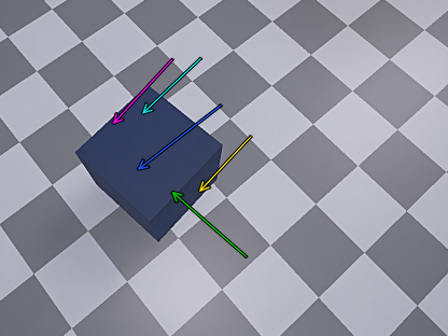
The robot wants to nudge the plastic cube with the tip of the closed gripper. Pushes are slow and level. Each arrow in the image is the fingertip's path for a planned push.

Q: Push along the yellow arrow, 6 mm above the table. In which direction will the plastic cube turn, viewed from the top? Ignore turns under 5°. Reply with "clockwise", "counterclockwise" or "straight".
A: clockwise
